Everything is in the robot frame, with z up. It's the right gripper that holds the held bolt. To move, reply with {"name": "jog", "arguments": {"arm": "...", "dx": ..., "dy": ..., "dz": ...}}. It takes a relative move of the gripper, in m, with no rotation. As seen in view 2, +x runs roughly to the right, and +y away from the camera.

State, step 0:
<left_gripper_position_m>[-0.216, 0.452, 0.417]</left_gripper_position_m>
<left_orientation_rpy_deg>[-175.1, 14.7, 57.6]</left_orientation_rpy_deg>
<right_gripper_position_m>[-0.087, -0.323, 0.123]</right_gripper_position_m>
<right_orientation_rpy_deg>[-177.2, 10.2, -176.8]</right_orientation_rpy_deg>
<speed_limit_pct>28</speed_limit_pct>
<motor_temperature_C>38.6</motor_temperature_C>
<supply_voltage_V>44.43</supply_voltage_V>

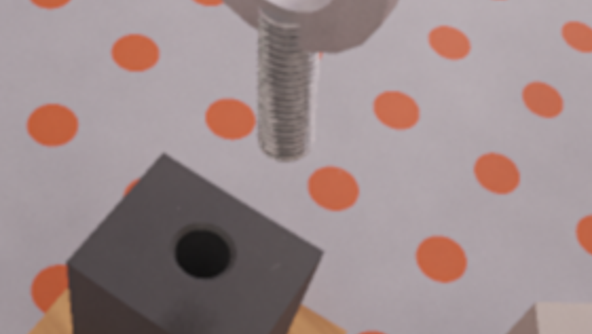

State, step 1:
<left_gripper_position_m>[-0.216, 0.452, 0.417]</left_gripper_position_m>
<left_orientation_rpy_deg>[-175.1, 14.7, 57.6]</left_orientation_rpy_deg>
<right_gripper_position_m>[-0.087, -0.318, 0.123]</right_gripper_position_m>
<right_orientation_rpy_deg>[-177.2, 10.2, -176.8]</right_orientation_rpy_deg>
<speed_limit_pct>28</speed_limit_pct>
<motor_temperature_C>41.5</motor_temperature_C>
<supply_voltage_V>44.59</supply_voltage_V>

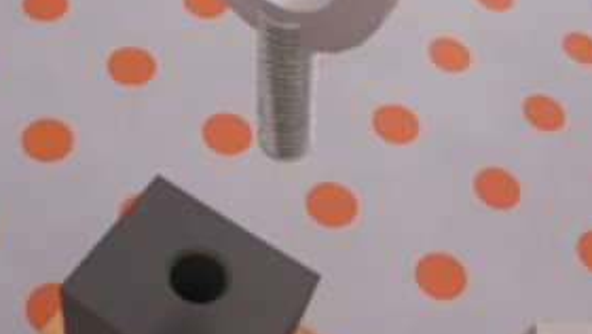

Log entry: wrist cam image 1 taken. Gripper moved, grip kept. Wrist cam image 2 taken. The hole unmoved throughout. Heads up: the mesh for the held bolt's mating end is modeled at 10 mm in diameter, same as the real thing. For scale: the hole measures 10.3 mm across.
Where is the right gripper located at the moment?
[-0.087, -0.318, 0.123]
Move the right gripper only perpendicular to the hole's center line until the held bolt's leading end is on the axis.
{"name": "jog", "arguments": {"arm": "right", "dx": -0.012, "dy": -0.021, "dz": 0.000}}
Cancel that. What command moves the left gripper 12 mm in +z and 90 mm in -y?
{"name": "jog", "arguments": {"arm": "left", "dx": 0.000, "dy": -0.090, "dz": 0.012}}
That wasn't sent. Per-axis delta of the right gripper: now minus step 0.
[0.000, 0.005, 0.000]
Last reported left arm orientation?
[-175.1, 14.7, 57.6]
